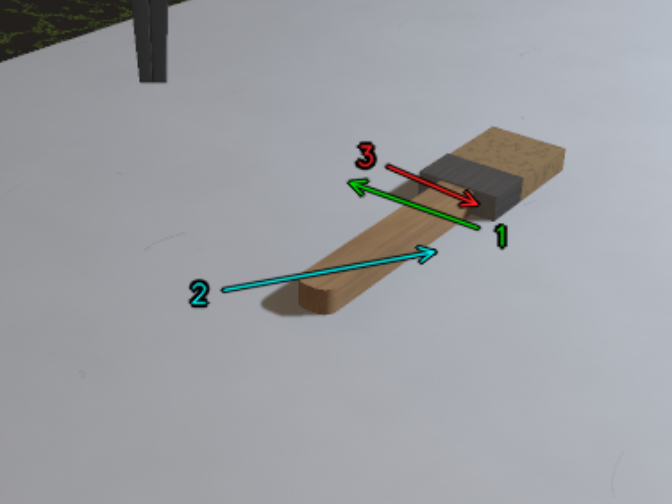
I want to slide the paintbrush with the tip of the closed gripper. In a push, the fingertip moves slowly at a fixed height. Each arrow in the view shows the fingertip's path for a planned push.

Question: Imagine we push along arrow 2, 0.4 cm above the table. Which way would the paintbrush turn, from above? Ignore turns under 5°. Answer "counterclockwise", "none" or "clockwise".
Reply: counterclockwise
